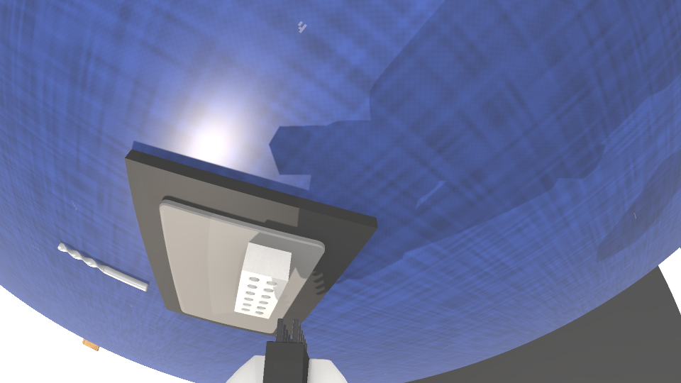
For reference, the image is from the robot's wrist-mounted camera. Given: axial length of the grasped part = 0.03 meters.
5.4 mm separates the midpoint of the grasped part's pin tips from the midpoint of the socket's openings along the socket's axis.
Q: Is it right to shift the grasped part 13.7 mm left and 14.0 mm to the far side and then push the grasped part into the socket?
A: No. That move goes the wrong way. Turn the grasped part 21.4° clockwise, as seen from its rear end. Move the grasped part 13.7 mm left and 14.0 mm to the near side. Then push it straight in.
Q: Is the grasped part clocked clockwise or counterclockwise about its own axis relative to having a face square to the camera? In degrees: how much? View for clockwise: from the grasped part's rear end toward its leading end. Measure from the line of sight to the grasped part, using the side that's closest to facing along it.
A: counterclockwise, 9.0°
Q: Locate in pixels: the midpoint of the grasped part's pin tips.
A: x=293, y=333
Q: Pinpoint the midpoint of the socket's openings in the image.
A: x=257, y=298
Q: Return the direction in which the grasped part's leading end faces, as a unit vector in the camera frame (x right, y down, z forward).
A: [-0.02, -0.67, 0.74]
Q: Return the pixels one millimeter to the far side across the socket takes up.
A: 1.2
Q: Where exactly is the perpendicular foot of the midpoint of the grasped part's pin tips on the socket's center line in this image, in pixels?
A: x=254, y=313
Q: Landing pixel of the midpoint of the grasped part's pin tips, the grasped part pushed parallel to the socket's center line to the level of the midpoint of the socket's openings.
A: x=295, y=319
